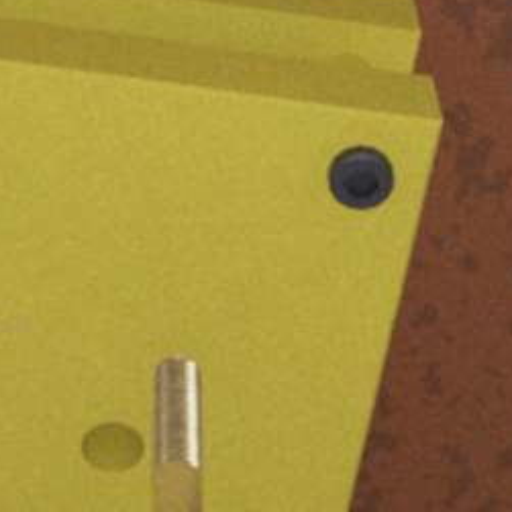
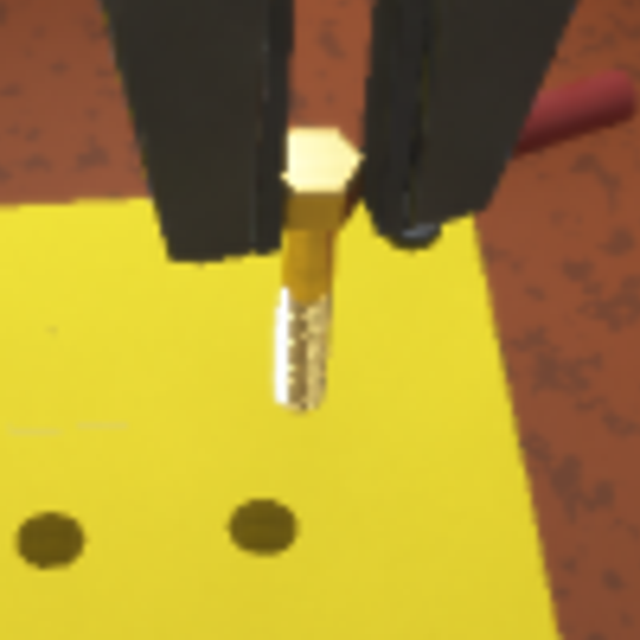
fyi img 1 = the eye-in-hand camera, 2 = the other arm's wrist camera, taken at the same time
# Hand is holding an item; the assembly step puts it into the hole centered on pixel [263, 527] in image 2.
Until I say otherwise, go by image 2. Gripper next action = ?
Shift the item 2.3 mm to the left and 11.0 mm nearer to the camera. Then slide it straight in.
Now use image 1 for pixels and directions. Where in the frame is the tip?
(177, 373)
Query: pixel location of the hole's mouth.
(112, 447)
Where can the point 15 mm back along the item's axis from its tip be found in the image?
(177, 498)
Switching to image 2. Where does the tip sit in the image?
(300, 393)
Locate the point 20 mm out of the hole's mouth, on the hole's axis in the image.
(271, 359)
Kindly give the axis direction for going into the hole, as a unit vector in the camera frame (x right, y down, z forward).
[0.00, 0.58, 0.81]
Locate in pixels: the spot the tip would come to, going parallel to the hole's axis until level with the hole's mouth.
(298, 416)
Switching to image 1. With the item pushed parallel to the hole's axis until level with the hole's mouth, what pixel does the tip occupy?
(177, 352)
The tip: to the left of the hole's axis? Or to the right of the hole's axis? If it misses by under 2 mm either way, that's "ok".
right
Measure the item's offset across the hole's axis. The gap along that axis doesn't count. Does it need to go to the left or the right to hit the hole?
left
